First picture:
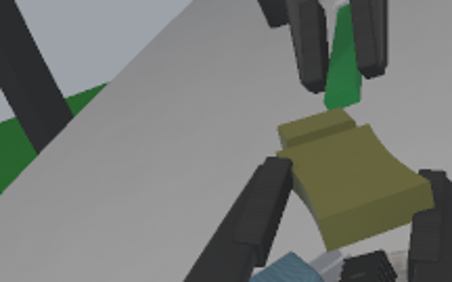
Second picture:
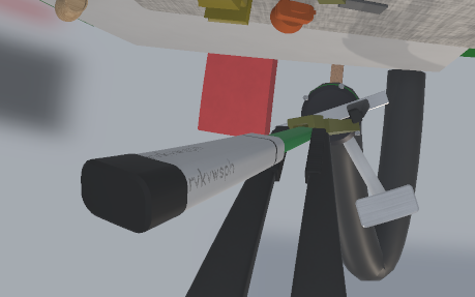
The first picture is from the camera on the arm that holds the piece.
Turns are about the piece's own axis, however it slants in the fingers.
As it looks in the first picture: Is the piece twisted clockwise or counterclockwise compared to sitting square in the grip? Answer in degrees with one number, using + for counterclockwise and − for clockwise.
13
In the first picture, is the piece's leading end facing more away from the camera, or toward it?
away
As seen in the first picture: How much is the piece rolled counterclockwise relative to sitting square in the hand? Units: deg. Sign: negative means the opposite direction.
13
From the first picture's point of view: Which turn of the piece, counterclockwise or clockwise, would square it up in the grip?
clockwise
